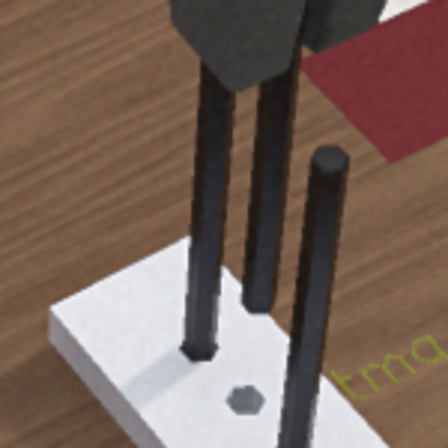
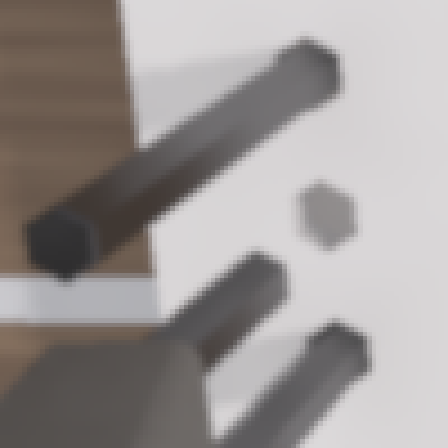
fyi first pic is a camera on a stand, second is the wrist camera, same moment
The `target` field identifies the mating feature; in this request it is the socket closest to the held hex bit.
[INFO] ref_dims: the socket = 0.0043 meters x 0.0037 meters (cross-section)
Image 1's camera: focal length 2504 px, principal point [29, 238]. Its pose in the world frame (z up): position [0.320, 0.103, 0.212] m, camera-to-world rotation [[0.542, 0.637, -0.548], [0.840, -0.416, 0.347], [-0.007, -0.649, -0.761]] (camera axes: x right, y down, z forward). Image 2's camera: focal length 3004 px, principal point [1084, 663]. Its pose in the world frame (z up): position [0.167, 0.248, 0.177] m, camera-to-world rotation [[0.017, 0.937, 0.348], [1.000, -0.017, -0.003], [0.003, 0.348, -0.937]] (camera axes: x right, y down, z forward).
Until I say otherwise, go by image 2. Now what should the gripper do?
It's lined up and straight, so slide it straight in.
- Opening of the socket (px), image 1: [245, 400]
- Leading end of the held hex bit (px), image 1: [258, 304]
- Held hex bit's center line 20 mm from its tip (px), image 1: [271, 167]
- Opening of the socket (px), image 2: [324, 216]
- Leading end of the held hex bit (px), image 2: [260, 280]
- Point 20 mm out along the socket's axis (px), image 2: [232, 298]
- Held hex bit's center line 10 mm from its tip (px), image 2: [209, 326]
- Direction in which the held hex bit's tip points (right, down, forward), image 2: [0.00, -0.35, 0.94]
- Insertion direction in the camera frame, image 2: [0.00, -0.35, 0.94]
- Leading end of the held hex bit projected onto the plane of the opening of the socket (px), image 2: [329, 218]
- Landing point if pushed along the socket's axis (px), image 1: [248, 400]
